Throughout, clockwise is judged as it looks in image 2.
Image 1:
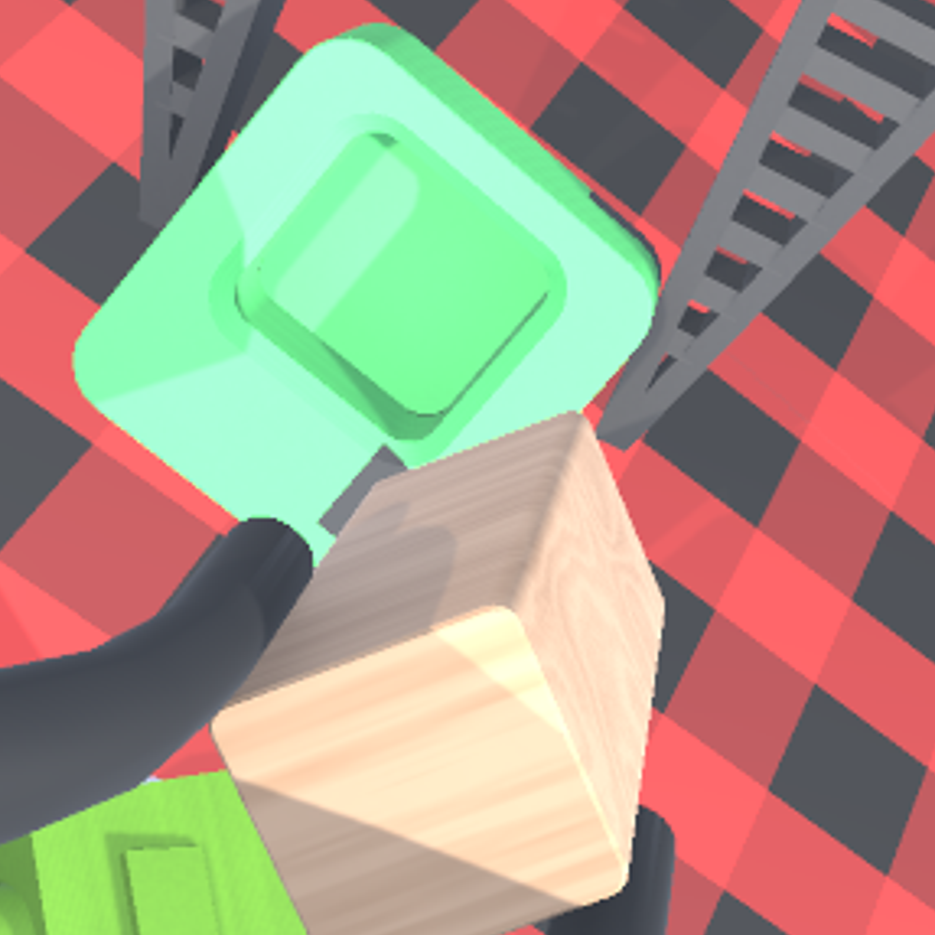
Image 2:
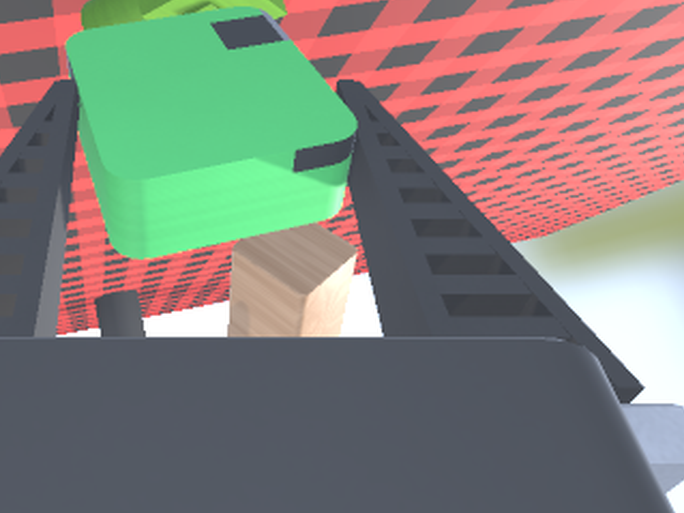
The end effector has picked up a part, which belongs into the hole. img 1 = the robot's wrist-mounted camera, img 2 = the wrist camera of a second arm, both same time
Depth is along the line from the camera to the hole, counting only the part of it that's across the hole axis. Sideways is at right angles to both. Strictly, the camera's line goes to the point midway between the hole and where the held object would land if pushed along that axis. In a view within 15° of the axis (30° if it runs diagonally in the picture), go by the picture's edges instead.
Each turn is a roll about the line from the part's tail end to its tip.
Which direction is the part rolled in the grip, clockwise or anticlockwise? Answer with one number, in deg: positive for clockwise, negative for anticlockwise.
-28
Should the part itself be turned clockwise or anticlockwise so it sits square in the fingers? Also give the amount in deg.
28° clockwise
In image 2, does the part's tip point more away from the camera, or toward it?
toward
